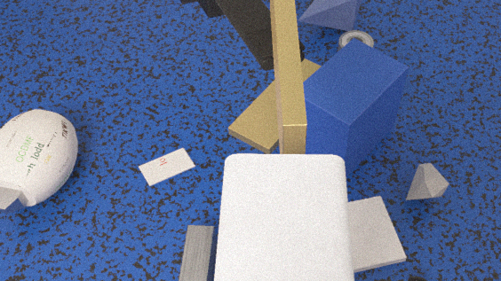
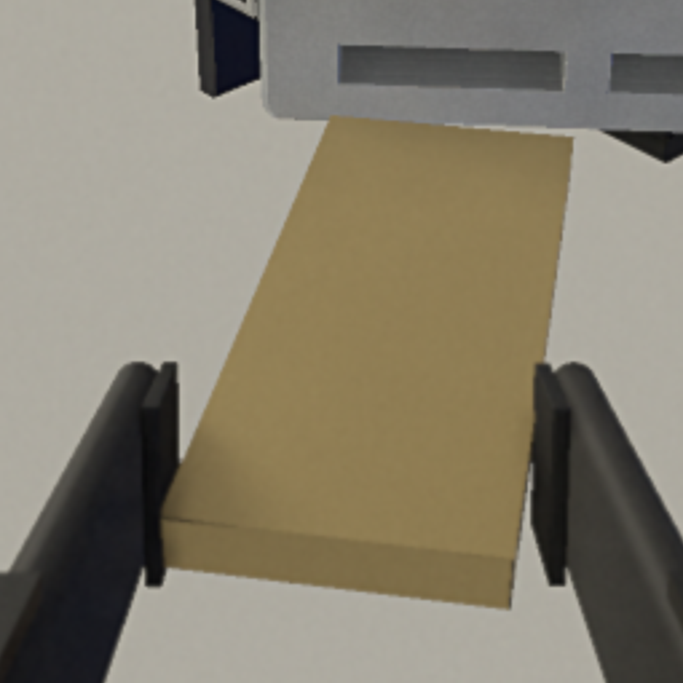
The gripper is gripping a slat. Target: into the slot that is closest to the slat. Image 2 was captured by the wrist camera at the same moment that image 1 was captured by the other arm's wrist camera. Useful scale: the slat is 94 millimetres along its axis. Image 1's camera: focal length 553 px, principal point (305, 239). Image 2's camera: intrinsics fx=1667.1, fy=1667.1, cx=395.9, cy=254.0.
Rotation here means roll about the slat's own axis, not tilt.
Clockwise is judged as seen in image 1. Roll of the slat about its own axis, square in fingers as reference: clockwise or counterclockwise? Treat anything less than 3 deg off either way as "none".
none
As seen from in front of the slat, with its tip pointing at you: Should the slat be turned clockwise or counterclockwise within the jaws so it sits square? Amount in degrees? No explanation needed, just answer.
0 deg
